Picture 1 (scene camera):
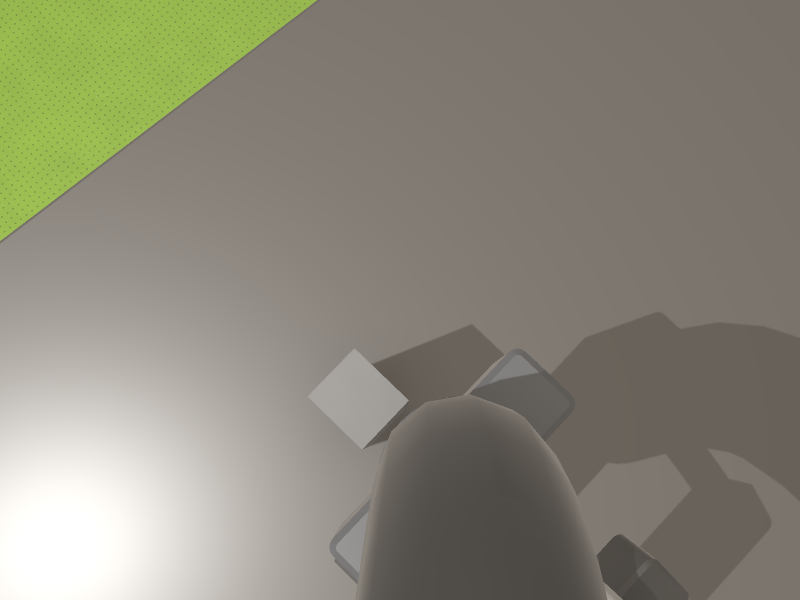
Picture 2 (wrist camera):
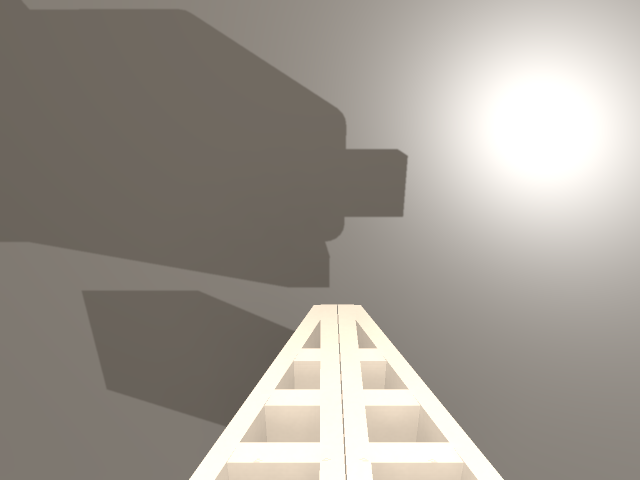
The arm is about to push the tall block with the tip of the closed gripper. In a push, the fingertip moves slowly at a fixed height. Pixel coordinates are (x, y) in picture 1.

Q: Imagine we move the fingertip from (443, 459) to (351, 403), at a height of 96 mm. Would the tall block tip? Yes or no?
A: Yes
